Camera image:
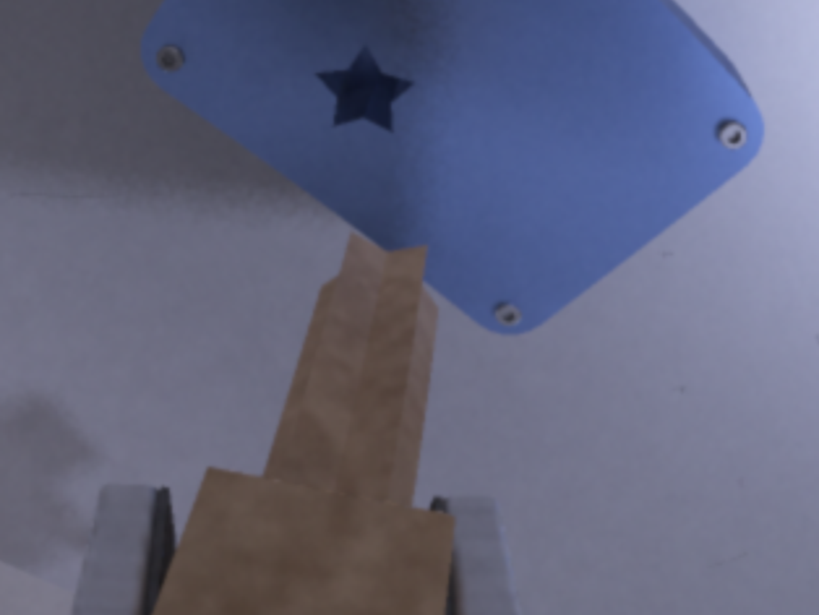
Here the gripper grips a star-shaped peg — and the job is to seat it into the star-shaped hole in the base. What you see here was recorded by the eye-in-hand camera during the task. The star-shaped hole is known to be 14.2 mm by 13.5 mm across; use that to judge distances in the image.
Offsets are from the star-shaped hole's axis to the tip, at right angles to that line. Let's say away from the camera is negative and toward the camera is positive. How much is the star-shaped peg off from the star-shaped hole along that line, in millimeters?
-5 mm
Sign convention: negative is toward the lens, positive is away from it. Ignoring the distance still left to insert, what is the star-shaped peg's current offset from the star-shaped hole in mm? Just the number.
5
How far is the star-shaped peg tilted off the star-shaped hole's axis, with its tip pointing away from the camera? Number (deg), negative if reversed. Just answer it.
+2
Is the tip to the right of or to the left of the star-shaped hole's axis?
Right
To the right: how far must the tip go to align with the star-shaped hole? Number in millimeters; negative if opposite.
-9
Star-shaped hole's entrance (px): (364, 92)
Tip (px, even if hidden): (383, 278)
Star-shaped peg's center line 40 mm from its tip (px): (320, 560)
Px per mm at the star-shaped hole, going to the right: 7.1
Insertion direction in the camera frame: [0.26, -0.70, 0.67]
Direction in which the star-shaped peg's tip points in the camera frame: [0.24, -0.68, 0.69]
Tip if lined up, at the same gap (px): (317, 216)
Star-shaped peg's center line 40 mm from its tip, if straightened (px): (309, 566)
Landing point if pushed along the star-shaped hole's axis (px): (414, 143)
